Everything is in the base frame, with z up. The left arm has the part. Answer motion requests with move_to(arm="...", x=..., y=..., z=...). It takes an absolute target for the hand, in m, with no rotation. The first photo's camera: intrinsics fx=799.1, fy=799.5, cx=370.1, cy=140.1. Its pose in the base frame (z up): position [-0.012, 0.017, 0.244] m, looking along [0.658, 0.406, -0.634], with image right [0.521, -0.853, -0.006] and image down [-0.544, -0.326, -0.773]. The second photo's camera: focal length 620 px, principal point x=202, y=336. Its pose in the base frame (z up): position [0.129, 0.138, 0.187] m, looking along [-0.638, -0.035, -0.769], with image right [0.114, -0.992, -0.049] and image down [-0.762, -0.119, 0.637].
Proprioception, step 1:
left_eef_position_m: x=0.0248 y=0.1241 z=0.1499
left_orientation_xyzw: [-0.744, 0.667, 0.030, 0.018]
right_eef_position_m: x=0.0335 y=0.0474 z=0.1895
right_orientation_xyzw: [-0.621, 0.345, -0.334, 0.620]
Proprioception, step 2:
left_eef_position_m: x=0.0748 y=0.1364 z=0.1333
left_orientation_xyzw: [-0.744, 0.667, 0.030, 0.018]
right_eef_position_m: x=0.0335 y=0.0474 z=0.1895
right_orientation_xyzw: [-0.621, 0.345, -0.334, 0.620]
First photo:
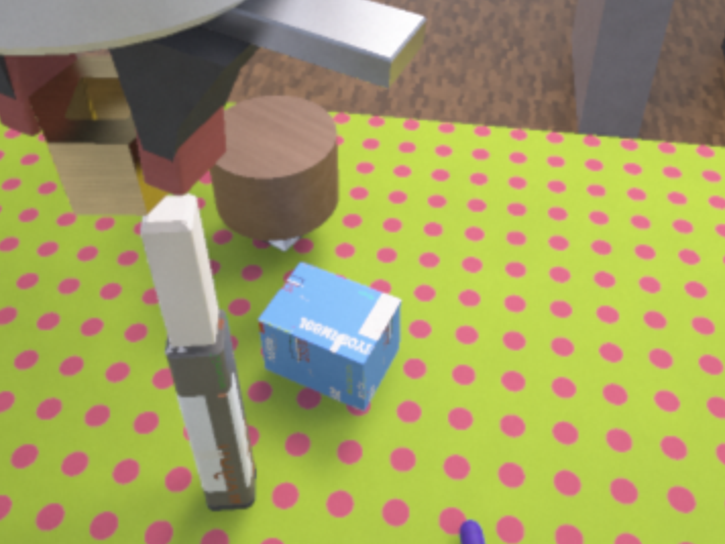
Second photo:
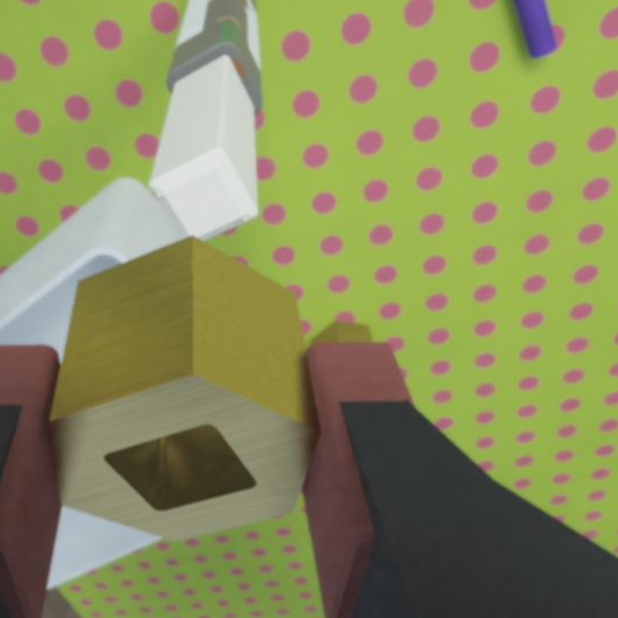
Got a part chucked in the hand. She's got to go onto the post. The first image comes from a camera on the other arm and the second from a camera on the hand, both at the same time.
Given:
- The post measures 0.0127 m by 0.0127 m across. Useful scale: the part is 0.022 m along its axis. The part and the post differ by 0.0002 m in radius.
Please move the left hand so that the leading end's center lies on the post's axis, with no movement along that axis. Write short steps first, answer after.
Now at x=0.0748 y=0.1364 z=0.1333
Move by x=0.0087 y=-0.0007 z=0.0000
x: 0.0748 + 0.0087 = 0.0835
y: 0.1364 - 0.0007 = 0.1357
z: 0.1333 + 0.0000 = 0.1333
Final answer: move_to(arm="left", x=0.0835, y=0.1357, z=0.1333)

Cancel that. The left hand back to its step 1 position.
move_to(arm="left", x=0.0248, y=0.1241, z=0.1499)
